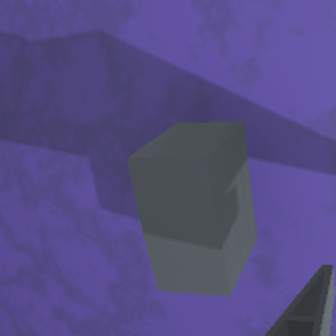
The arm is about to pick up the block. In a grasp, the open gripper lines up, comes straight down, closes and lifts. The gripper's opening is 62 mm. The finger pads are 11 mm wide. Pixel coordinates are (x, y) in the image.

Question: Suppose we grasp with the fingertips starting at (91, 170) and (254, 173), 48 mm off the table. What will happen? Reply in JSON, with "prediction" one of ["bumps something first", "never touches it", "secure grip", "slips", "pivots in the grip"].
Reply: {"prediction": "never touches it"}
